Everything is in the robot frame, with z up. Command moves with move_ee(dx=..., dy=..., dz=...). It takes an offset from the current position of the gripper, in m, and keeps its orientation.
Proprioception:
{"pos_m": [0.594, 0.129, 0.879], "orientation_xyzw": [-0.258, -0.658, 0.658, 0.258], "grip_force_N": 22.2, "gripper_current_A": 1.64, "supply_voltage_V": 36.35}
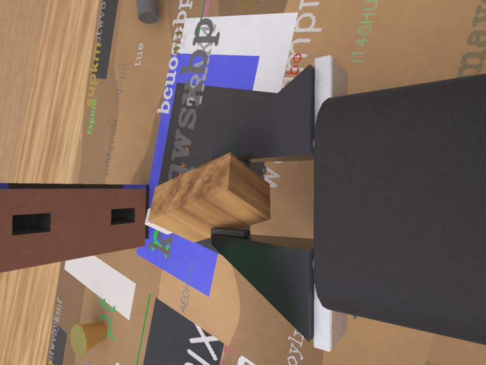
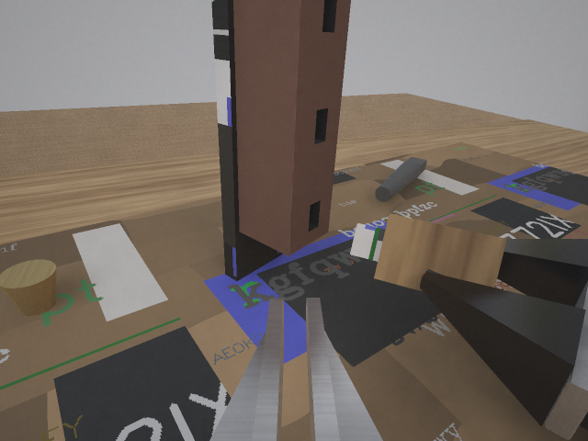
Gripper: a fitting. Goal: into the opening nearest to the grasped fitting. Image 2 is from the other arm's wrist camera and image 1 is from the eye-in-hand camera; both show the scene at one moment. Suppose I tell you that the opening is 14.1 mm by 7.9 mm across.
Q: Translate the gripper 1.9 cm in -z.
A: move_ee(dx=0.000, dy=0.000, dz=-0.019)
